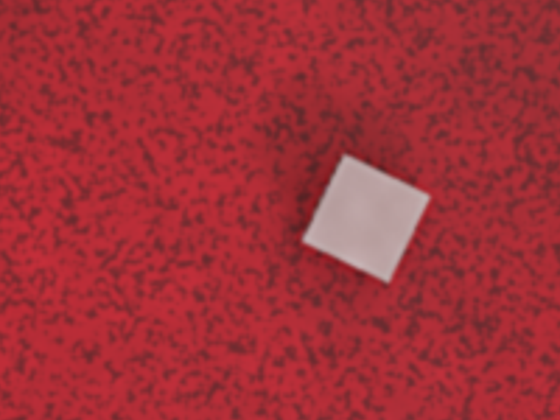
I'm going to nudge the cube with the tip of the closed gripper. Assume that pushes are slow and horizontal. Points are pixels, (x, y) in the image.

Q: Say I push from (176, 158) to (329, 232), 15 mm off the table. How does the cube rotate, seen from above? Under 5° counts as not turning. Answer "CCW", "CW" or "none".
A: CCW
